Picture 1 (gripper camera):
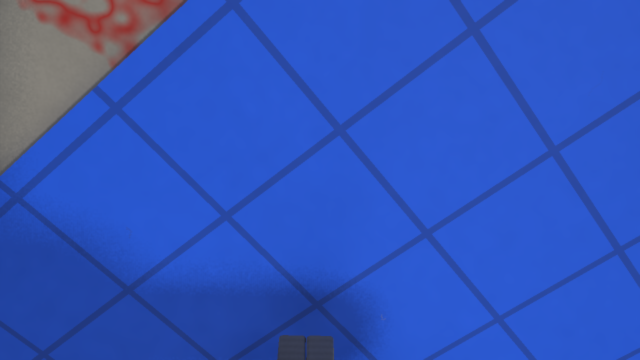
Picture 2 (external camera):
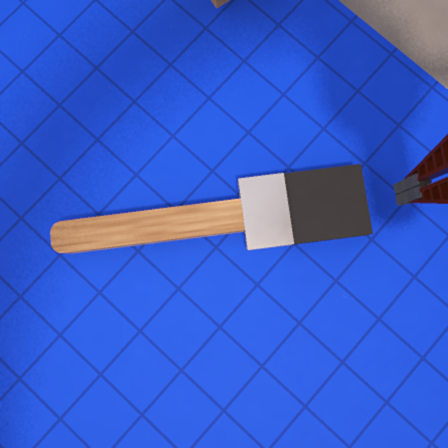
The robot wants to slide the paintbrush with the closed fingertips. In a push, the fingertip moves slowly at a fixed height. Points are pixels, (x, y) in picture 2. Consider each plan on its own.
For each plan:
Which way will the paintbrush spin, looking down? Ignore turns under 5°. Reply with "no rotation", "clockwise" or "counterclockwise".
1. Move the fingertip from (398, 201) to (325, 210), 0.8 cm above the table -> no rotation
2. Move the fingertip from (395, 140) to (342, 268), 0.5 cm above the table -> clockwise
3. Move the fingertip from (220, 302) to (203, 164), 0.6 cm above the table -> clockwise
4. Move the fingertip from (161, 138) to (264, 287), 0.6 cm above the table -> counterclockwise
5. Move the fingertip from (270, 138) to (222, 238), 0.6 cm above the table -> no rotation
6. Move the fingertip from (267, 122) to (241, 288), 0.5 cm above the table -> clockwise
